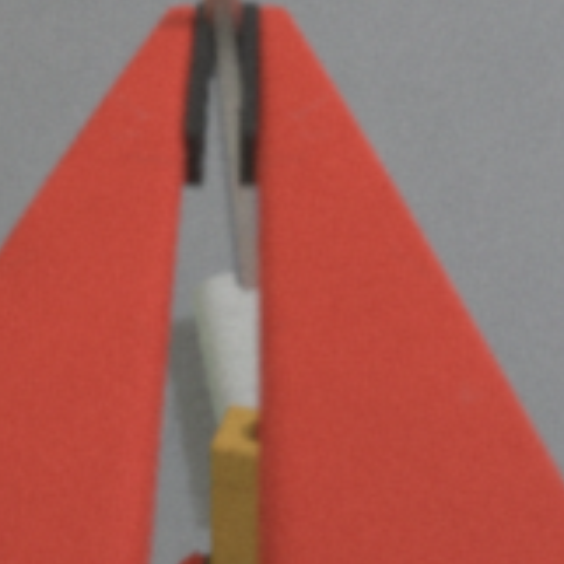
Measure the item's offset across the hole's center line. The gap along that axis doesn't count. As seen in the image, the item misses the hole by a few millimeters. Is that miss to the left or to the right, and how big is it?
To the left, 1 mm
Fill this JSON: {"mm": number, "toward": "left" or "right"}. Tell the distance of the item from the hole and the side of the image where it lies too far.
{"mm": 1, "toward": "left"}
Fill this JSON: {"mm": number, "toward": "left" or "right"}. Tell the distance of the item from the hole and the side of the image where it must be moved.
{"mm": 1, "toward": "right"}
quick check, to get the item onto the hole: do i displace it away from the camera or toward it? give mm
away from the camera, 2 mm
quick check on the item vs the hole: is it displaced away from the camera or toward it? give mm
toward the camera, 2 mm
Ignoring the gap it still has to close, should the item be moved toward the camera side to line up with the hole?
No
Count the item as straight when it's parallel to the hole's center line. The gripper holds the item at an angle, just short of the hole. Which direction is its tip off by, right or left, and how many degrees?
Right, 6 degrees
